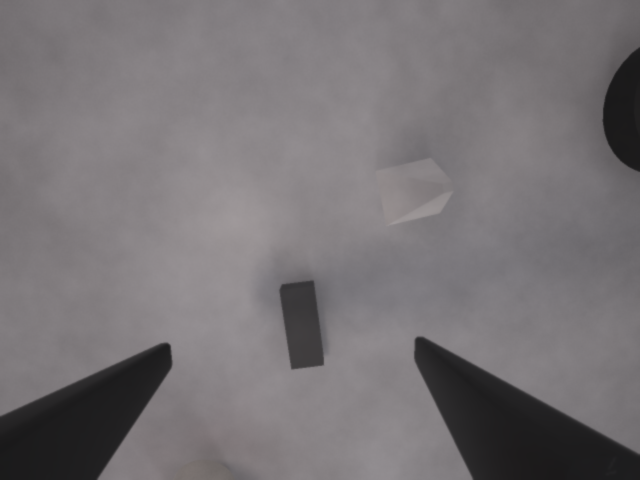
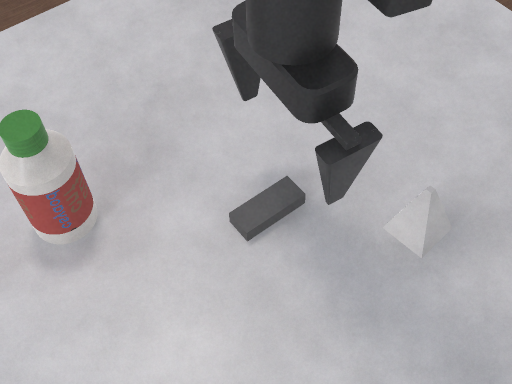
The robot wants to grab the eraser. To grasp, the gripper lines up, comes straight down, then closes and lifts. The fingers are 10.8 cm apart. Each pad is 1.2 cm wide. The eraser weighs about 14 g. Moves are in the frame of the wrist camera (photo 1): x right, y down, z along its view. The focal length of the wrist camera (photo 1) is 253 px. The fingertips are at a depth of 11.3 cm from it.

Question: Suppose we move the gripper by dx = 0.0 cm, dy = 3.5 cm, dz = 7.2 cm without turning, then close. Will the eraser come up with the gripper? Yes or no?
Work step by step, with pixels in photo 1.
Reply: Open fingertips: [230, 357] and [377, 354]
Their height above the table: 0.5 cm
Way in: clear.
The fingers overlap it by 0.8 cm from their tips.
Width at the pads: 2.3 cm
Once gripped, the pads press on it head-on.
Weight: about 14 g
Center of mass: [302, 324], 2.6 cm horizontally from the middle of where it's gripped
The pads can hold that.
Answer: Yes

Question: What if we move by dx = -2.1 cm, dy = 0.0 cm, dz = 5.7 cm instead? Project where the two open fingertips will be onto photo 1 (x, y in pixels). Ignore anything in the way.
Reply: [190, 315] and [351, 312]

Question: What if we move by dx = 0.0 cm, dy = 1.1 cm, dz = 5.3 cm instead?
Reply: [219, 334] and [384, 330]

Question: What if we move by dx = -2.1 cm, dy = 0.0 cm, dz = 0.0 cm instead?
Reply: [123, 354] and [367, 348]
